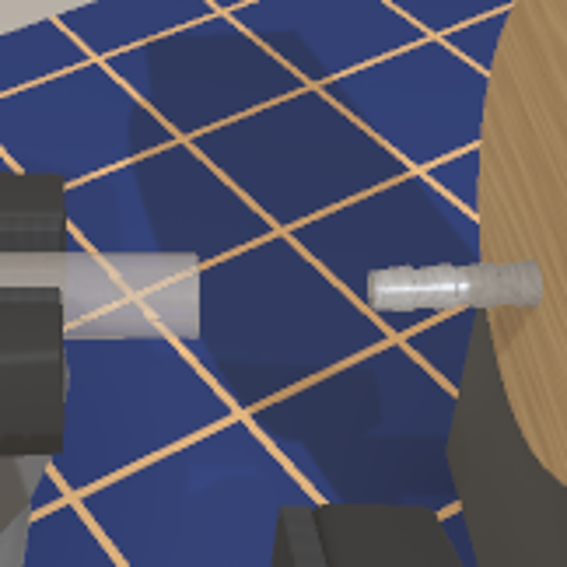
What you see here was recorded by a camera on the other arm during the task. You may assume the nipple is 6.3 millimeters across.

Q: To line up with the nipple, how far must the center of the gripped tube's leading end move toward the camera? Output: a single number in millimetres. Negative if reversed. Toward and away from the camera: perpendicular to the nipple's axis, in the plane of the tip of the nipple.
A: -4.8

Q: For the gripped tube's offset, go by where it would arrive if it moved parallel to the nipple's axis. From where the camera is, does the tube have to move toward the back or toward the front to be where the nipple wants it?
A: back

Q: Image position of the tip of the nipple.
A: [371, 290]

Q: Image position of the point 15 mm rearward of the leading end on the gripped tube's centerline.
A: [81, 296]

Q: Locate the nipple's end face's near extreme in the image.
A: [375, 290]

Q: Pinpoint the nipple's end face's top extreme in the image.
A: [370, 271]

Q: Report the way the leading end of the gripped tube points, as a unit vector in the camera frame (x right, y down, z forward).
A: [1.00, -0.01, -0.06]

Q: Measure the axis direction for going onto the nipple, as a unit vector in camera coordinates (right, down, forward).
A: [1.00, -0.04, -0.02]

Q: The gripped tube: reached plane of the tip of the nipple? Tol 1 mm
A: no

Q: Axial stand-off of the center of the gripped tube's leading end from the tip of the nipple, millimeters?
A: 23.5 mm

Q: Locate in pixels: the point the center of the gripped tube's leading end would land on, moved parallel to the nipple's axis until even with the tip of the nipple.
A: [379, 287]

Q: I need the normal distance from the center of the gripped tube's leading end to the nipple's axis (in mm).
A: 4.8 mm
